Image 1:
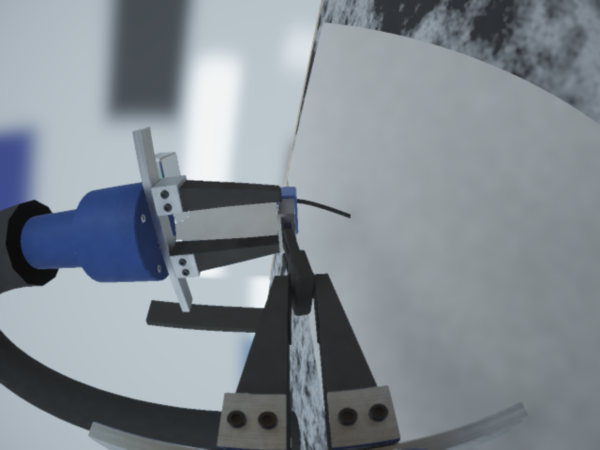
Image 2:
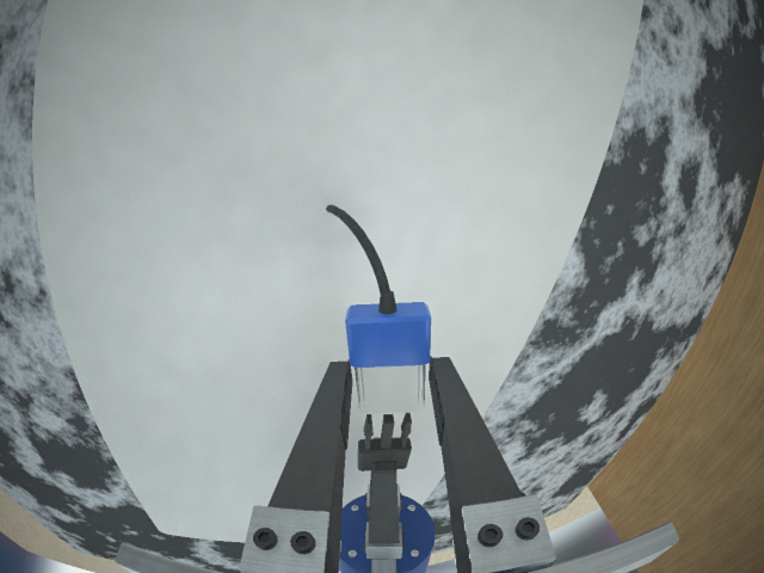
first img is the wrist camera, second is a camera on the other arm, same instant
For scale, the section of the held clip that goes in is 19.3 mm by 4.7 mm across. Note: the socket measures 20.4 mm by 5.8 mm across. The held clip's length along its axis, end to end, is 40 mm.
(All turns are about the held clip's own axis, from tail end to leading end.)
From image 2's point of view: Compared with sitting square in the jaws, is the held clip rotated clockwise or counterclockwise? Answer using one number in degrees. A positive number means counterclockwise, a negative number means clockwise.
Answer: 6.0
